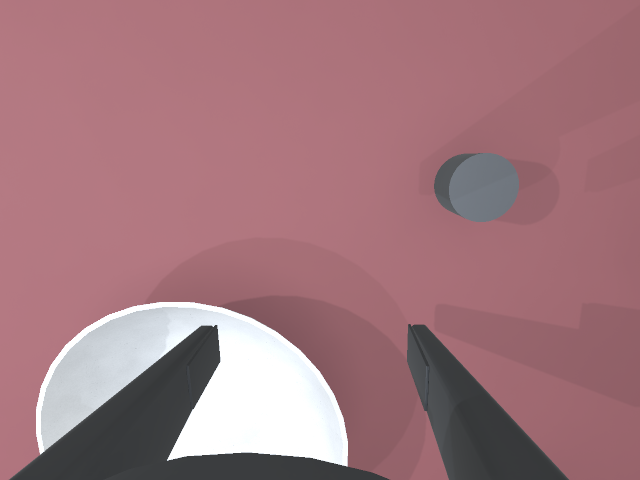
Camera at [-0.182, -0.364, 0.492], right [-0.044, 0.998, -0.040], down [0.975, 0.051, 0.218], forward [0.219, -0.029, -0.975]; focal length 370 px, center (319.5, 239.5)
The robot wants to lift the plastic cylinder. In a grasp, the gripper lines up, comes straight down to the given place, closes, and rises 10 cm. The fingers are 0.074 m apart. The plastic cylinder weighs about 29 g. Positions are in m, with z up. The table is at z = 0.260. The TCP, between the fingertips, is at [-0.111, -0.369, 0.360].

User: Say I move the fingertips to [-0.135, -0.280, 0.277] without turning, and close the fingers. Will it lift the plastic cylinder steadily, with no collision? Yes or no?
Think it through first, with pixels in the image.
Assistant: Open fingertips: [409, 245] and [537, 244]
Their height above the table: 0.017 m
Way in: clear.
Between the pads: nothing. They close 0.008 m to the side of it.
Answer: No

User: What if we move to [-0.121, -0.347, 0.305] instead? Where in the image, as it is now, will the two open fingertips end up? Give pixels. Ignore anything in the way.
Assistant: [290, 278] and [430, 276]

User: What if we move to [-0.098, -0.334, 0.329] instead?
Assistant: [311, 340] and [467, 339]
